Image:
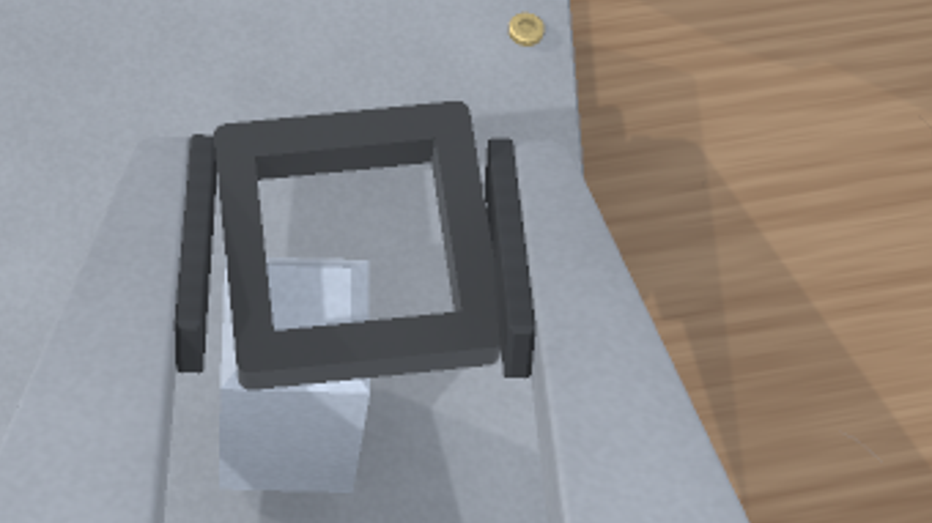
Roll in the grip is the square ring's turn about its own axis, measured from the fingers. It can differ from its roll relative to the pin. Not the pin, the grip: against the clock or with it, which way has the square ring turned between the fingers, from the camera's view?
against
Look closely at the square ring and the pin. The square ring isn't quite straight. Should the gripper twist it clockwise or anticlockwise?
clockwise
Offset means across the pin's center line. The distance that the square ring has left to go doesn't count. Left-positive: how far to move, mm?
4.5 mm
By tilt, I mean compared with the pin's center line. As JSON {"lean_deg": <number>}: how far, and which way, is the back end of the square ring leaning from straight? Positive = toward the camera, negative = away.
{"lean_deg": 8}
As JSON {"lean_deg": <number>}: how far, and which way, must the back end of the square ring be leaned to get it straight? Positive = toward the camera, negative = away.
{"lean_deg": -8}
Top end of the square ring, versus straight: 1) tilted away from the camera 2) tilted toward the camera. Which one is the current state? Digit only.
2
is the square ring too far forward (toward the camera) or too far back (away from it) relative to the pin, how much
too far back, 3.6 mm
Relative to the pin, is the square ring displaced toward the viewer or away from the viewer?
Away from the viewer
